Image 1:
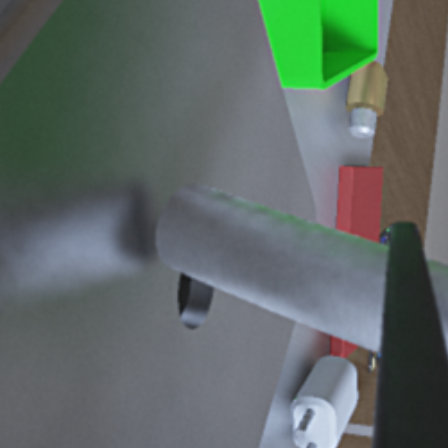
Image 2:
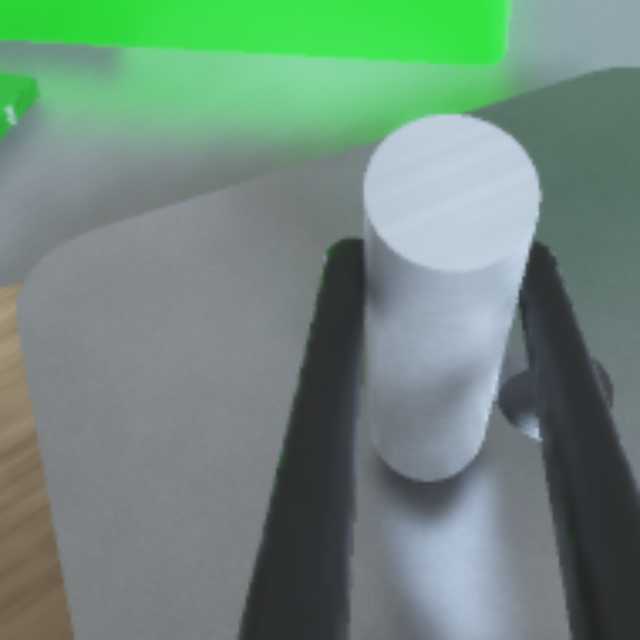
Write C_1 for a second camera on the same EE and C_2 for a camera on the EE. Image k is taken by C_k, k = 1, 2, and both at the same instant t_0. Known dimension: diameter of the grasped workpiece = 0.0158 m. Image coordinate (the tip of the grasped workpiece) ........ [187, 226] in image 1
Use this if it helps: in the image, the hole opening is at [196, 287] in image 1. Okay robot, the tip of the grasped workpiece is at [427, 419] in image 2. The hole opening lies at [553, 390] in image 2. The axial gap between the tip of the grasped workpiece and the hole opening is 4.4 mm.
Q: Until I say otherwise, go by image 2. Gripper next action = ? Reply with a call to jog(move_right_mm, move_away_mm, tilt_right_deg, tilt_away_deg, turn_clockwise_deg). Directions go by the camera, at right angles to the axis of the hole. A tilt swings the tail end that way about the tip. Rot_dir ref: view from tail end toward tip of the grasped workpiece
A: jog(17.4, 8.9, -4, 18, 0)
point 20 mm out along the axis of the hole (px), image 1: [292, 299]
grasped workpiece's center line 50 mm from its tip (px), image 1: [441, 318]
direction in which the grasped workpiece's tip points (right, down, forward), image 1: [-0.86, -0.19, 0.48]
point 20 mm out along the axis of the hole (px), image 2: [559, 293]
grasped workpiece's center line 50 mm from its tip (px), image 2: [444, 255]
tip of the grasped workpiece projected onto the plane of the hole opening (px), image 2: [428, 439]
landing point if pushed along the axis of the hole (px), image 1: [165, 224]
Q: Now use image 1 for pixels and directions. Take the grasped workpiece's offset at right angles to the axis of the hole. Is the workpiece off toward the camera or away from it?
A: toward
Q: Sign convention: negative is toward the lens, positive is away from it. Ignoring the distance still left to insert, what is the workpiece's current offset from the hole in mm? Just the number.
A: -16.1
